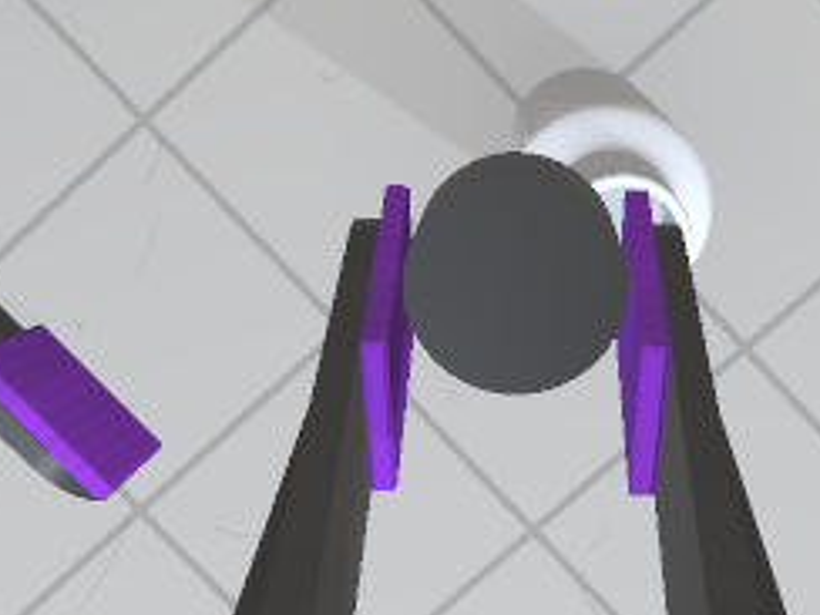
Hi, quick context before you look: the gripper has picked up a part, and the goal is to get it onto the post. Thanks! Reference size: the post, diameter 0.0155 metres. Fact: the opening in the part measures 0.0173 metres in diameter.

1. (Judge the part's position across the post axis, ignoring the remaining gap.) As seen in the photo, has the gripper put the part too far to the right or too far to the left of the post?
It has put it too far to the left.
